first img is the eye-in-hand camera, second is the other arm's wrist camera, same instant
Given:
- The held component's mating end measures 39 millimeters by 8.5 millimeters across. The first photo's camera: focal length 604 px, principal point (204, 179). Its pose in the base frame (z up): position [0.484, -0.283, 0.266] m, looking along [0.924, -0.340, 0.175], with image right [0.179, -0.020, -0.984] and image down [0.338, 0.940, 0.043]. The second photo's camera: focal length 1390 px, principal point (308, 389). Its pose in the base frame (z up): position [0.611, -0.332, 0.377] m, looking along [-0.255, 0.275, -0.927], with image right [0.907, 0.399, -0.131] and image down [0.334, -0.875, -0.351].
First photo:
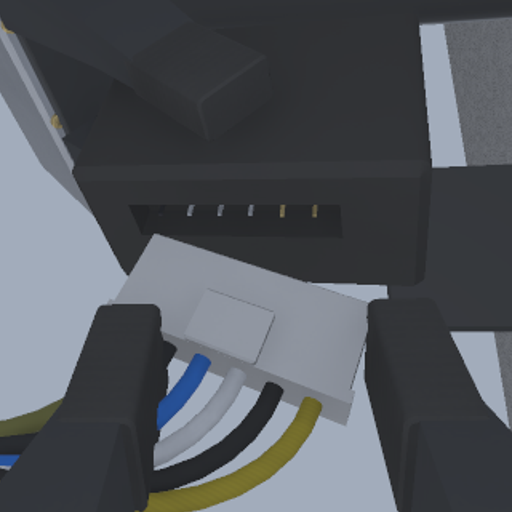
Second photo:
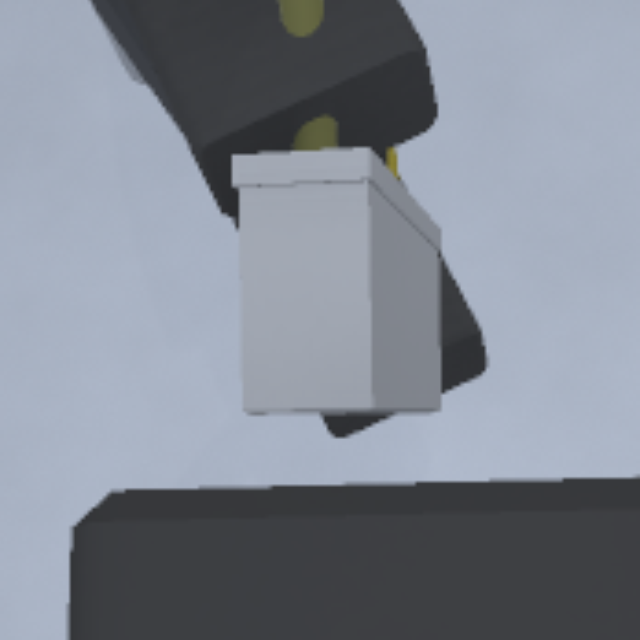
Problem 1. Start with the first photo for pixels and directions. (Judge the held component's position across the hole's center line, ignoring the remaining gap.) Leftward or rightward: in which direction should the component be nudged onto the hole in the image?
Leftward

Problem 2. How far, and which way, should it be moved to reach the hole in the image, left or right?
6.3 mm left

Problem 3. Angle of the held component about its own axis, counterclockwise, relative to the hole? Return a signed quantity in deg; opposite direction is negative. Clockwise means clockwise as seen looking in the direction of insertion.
-8

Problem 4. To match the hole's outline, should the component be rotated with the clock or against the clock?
against

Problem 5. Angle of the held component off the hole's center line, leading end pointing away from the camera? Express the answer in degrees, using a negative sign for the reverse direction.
-4

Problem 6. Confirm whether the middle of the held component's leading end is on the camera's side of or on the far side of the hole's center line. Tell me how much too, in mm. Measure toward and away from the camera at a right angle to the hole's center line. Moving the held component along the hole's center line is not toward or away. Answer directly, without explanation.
Camera's side, 1.2 mm

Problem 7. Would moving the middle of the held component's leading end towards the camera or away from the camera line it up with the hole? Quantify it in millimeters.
Away, 1.2 mm

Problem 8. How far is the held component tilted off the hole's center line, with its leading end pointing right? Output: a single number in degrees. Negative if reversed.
13

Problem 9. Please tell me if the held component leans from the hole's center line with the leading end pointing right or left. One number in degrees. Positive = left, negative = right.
-13
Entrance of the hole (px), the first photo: (233, 221)
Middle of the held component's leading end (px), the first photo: (258, 279)
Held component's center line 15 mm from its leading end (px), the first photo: (224, 356)
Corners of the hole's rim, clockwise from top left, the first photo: (128, 205), (340, 205), (343, 238), (141, 235)
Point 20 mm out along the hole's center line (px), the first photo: (214, 314)
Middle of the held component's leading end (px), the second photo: (358, 413)
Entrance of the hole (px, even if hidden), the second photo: (352, 562)
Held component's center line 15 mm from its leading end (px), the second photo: (355, 220)
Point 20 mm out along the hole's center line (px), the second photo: (347, 294)
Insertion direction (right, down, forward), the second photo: [0.01, 0.96, -0.26]
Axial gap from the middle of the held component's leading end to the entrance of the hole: 12.5 mm
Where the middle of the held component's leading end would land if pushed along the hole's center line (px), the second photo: (362, 574)
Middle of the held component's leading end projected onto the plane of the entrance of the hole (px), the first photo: (267, 223)

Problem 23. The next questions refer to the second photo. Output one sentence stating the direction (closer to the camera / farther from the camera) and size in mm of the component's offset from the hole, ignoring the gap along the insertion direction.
The component is 6.3 mm farther from the camera.
